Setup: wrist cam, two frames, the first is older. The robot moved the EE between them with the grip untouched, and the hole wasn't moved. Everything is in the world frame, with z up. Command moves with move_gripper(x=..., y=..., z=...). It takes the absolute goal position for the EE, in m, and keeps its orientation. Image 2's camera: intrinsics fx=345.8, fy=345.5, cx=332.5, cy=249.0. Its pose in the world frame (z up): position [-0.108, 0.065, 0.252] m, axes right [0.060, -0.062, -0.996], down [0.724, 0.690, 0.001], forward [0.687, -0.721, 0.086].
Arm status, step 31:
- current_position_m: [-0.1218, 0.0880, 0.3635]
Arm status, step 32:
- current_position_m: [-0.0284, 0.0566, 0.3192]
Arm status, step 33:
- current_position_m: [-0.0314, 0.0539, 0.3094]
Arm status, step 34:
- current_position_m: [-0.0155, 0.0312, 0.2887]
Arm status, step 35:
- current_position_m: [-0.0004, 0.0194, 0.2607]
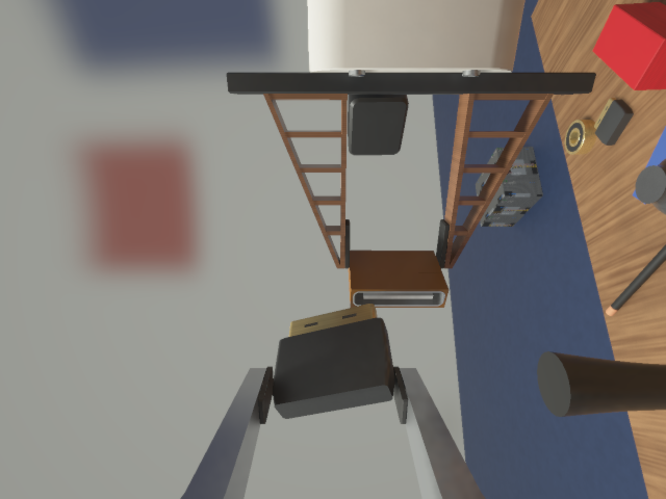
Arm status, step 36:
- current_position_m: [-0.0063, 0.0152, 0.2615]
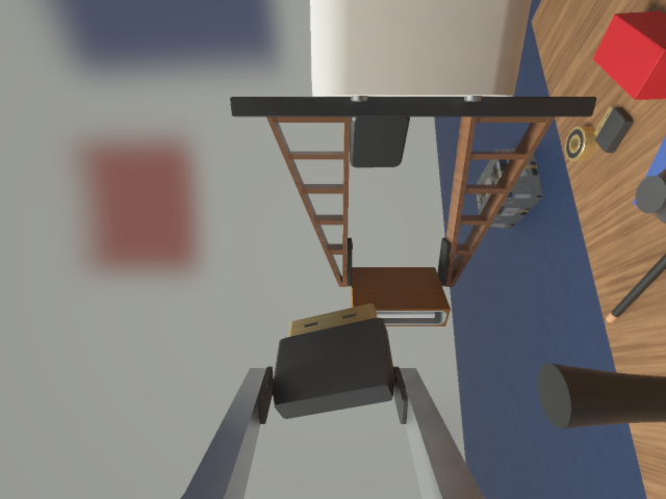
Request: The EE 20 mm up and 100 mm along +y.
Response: move_gripper(x=-0.0063, y=0.1152, z=0.2815)
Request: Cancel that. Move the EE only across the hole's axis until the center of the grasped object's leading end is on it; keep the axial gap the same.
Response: move_gripper(x=-0.0030, y=0.0139, z=0.2367)
